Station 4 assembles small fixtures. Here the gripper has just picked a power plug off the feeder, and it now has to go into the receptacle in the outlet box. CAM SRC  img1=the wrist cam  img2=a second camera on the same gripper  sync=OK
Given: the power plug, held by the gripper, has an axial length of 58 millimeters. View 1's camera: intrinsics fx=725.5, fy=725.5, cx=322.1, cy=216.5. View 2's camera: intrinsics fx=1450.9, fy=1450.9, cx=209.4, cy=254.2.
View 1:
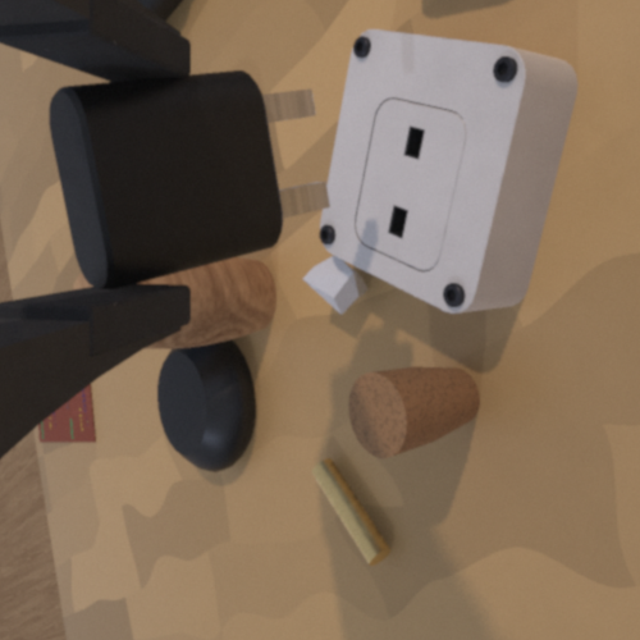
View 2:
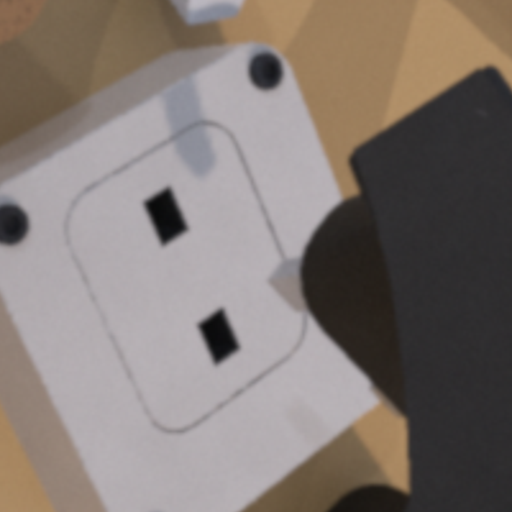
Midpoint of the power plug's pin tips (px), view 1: [317, 148]
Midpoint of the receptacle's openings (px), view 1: [406, 182]
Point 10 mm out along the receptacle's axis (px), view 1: [379, 181]
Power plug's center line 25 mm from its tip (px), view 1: [226, 165]
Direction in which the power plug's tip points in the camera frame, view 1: [0.79, -0.20, 0.58]
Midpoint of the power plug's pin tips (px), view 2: [338, 340]
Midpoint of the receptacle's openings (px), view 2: [193, 277]
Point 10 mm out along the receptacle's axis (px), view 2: [228, 282]
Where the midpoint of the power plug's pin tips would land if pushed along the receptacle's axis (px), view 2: [209, 318]
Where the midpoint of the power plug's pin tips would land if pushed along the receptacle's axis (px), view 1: [412, 156]
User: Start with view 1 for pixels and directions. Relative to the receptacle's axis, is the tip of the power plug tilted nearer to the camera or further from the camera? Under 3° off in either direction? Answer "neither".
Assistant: neither
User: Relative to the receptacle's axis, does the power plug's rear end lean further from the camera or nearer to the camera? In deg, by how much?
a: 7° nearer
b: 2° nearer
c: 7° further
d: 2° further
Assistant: d
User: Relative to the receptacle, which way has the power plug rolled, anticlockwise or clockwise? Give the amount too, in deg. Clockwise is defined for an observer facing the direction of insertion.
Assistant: 16° anticlockwise
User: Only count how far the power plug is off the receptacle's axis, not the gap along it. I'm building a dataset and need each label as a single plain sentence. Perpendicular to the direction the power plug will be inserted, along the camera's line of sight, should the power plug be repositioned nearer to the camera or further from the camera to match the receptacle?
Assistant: It should be repositioned further from the camera.
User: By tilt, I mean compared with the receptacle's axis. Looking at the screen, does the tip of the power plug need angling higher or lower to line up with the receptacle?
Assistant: Lower
